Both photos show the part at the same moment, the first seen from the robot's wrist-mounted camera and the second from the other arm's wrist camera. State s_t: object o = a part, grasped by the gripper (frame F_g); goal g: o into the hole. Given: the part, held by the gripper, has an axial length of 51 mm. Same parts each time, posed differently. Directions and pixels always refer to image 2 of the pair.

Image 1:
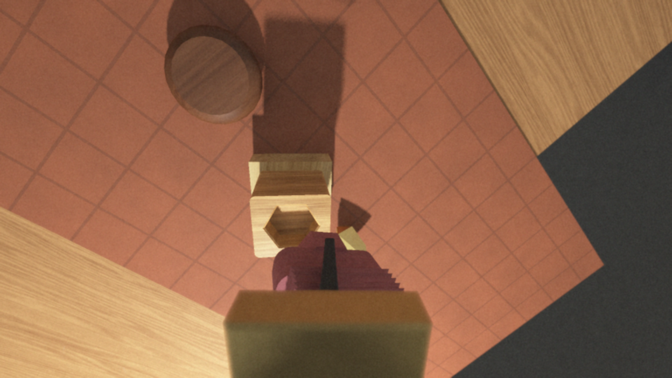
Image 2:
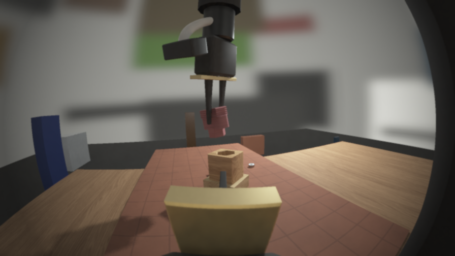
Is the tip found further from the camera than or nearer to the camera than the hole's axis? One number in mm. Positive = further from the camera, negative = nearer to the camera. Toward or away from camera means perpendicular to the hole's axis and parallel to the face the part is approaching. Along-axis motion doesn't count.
8

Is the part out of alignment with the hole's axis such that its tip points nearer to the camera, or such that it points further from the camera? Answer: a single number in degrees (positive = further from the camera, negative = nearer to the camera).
1

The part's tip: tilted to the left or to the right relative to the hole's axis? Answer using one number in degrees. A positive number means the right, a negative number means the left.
9
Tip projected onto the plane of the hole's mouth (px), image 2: (218, 152)
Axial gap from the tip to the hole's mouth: 30 mm

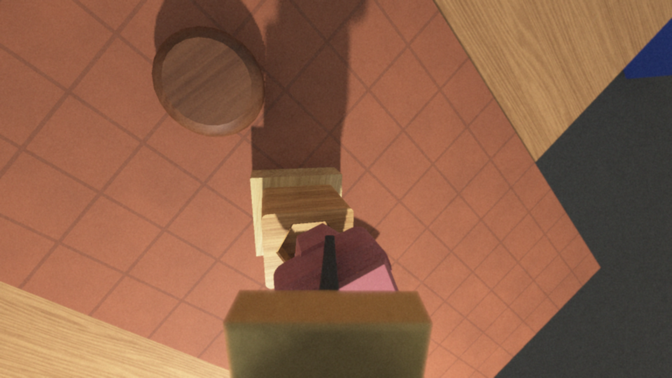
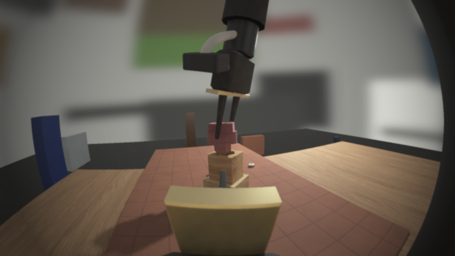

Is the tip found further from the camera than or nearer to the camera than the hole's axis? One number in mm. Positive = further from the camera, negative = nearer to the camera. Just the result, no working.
1

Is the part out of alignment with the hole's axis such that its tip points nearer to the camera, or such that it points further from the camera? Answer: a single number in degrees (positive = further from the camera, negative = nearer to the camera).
0

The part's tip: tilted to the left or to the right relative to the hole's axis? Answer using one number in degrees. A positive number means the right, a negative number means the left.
1
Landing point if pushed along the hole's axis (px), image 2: (222, 152)
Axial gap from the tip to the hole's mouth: 3 mm

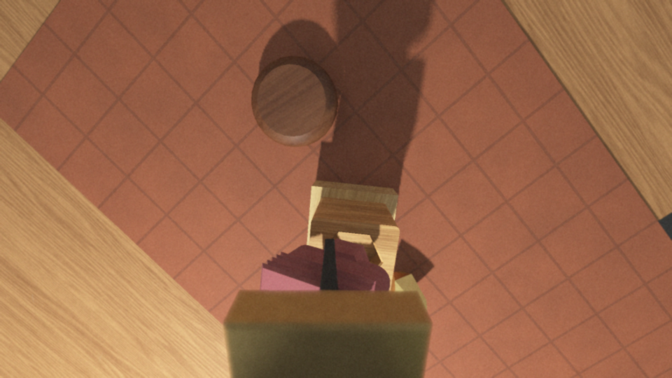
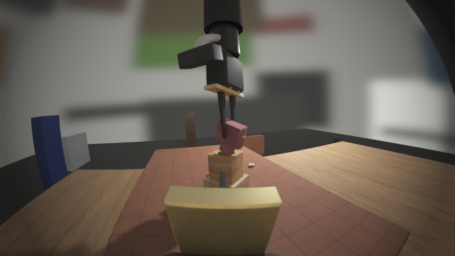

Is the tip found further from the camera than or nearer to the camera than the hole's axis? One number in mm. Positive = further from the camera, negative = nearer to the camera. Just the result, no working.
-1

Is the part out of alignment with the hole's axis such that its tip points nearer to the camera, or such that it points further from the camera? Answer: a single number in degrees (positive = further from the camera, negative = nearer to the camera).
13

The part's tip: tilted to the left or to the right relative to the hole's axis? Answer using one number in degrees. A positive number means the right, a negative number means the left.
-14
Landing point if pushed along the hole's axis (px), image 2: (226, 152)
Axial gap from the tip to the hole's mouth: 6 mm

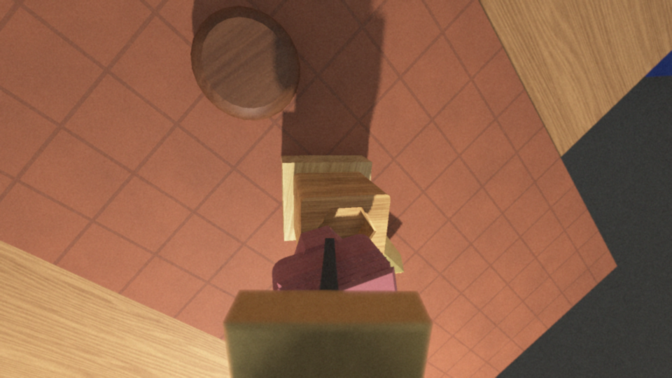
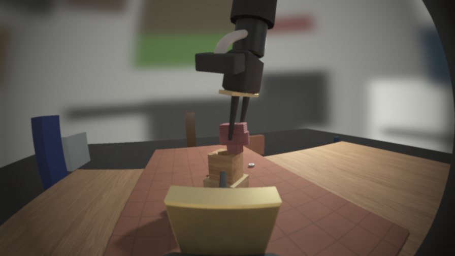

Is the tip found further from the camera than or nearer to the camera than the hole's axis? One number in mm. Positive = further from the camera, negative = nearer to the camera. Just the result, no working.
-1

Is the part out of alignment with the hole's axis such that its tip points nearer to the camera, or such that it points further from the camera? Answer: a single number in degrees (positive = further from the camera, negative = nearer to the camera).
1

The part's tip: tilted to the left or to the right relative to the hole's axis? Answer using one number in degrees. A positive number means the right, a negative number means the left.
3
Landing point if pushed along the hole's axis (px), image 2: (235, 152)
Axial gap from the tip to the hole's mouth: 1 mm

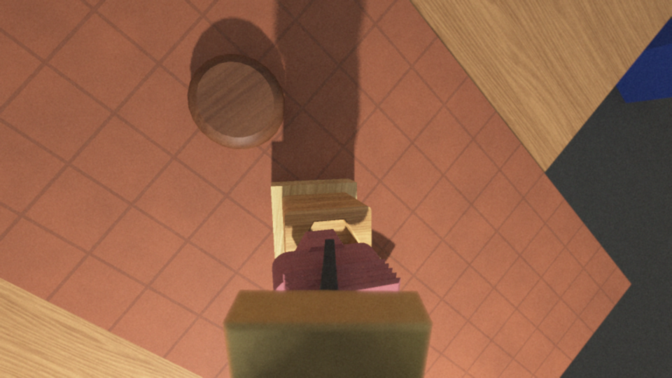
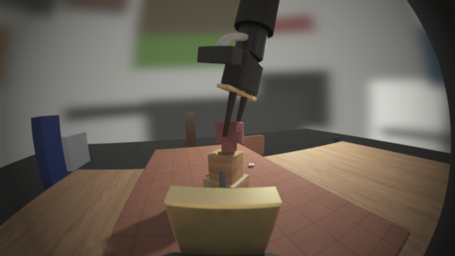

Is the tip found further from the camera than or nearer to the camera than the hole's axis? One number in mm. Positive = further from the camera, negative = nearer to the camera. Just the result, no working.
-4

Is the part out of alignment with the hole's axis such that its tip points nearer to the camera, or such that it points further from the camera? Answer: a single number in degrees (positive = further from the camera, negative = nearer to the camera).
-8

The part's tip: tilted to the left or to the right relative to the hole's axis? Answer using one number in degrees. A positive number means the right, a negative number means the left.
-2
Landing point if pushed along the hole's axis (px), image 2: (229, 153)
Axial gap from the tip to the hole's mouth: 4 mm

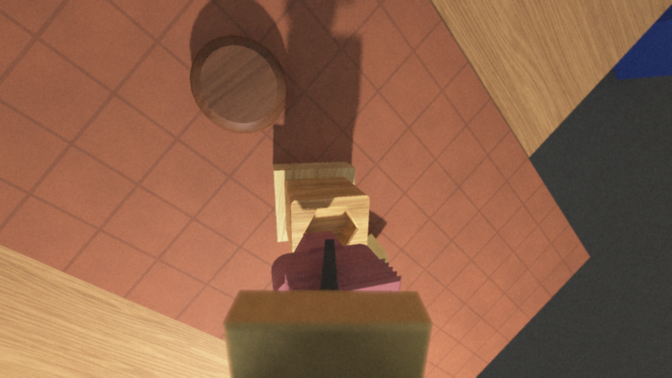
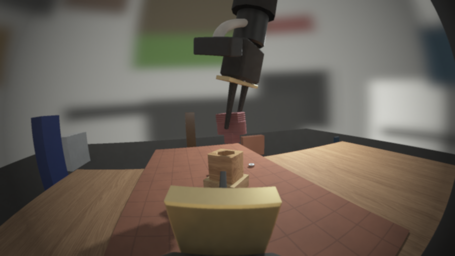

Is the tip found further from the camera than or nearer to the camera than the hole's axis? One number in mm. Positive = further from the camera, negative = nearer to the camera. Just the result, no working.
-5

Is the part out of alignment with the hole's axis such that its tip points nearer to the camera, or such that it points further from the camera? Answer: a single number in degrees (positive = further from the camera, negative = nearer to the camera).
0

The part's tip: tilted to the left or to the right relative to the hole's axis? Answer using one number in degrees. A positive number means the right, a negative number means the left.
3
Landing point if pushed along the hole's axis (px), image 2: (232, 153)
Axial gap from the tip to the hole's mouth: 20 mm
